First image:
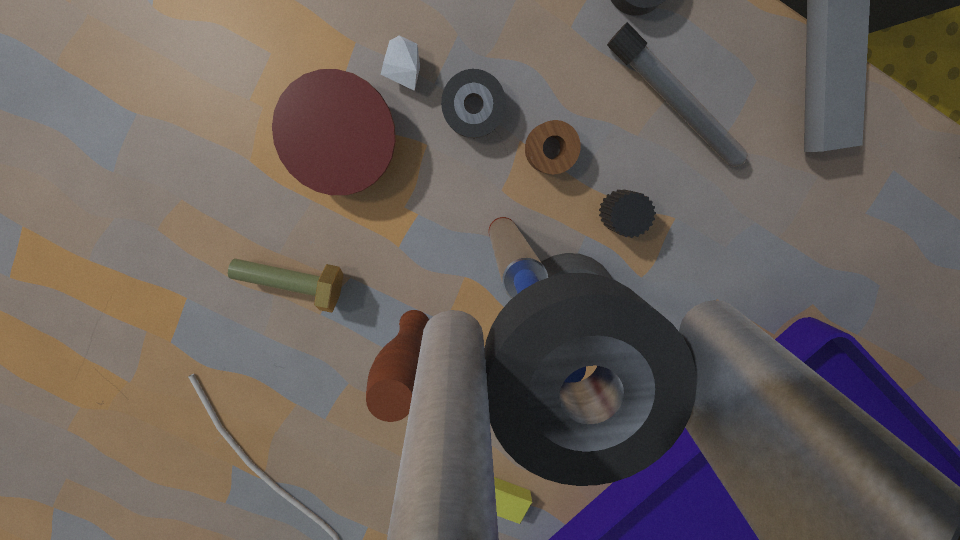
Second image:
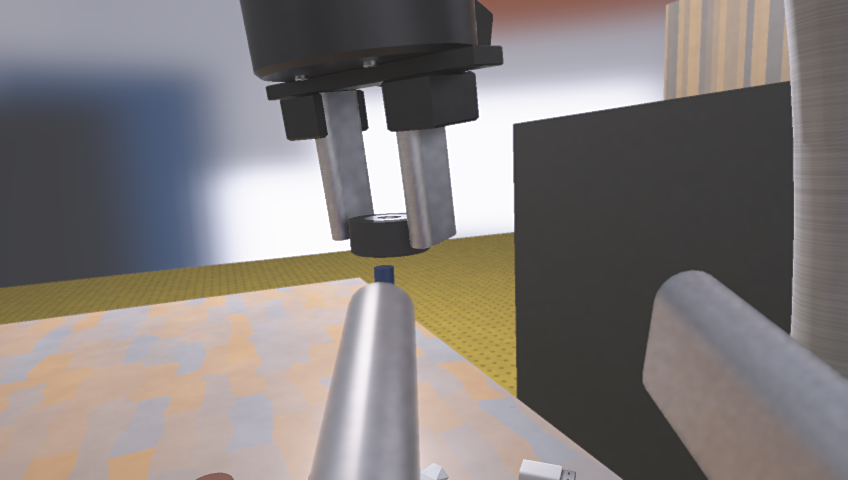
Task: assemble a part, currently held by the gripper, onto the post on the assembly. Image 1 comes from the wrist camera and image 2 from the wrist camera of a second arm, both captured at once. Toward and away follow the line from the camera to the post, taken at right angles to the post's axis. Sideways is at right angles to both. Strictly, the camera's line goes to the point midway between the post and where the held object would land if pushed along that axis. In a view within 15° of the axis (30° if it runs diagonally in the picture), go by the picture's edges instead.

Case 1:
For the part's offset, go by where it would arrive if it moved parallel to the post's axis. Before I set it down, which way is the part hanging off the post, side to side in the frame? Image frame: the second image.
Right
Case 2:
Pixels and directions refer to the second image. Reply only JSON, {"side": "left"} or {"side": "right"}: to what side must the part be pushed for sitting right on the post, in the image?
{"side": "left"}
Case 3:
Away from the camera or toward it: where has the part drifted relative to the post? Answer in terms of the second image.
Away from it
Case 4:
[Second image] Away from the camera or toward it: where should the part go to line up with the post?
Toward it
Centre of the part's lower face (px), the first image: (572, 357)
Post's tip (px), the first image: (566, 369)
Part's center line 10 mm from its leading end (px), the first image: (586, 384)
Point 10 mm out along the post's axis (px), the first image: (577, 395)
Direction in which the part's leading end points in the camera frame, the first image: [-0.02, -0.24, 0.97]
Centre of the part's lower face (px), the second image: (391, 250)
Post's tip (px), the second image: (383, 267)
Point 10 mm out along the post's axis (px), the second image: (382, 241)
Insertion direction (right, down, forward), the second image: [0.04, 0.99, 0.15]
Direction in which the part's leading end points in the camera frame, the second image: [0.04, 0.99, 0.15]
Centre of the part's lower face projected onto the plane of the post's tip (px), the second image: (391, 264)
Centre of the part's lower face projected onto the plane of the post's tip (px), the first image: (565, 344)
